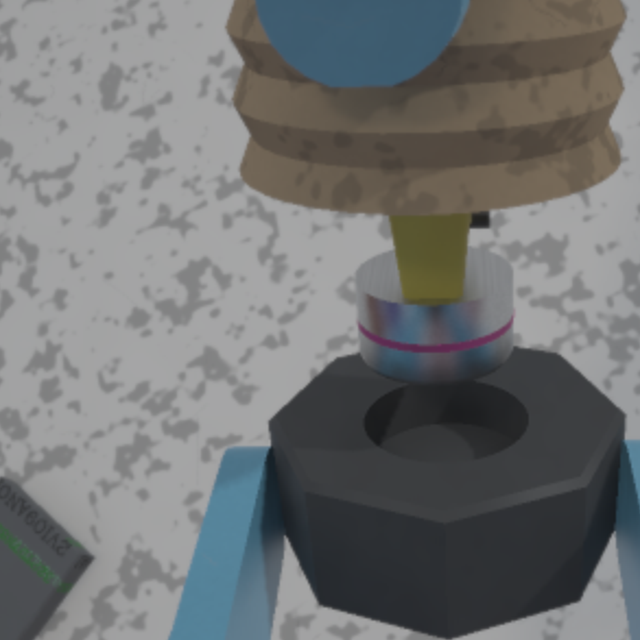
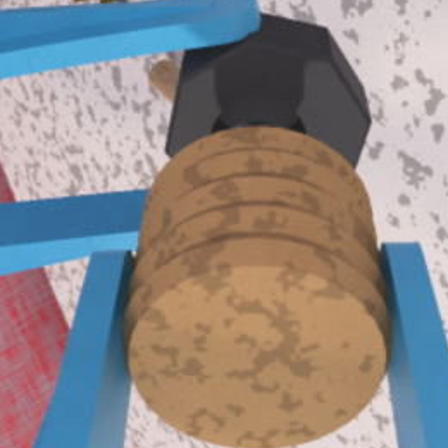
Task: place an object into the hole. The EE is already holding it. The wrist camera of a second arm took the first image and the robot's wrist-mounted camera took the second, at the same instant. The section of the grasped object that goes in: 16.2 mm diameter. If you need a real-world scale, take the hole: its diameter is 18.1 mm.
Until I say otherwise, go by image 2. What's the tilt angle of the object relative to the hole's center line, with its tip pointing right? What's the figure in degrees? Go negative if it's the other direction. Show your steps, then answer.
Tip at (258, 157)
50 mm back along its center line: (257, 348)
If it were straight, that would be at (258, 348)
The difference has a component of 1.6 px left
At about 7.44 px/mm, that's 1.6 / 7.44 = 0.2 mm
Its tail end leans asin(0.2 / 50) = 0° that way
Answer: 0

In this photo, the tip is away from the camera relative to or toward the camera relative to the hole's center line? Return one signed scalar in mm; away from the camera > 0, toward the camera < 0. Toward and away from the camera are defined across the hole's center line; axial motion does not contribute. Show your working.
Image 2: tip at (258, 157), hole at (258, 139)
Image 1: tip at (436, 350), hole at (446, 418)
Let g be the gap along the axis, d the offset away from image 2's camera, and s the offset to the right in image 2
s ≈ 0.0 mm
In image 2 it looks 3.3 mm out along the axis: 0.49 g + 0.87 d = 3.3
In image 1 it looks 7.2 mm out along the axis: 0.86 g - 0.09 d + 0.5 s = 7.2
Solving: g = 8.3 mm, d = -0.9 mm
Answer: -0.9
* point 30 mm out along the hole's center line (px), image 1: (438, 154)
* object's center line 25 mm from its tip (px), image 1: (429, 122)
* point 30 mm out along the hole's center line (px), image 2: (258, 230)
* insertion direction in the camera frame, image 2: [-0.02, -0.64, 0.77]
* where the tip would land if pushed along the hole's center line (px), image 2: (258, 135)
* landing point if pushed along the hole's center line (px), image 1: (438, 417)

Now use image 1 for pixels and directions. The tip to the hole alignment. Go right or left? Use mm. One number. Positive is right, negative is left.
0.8
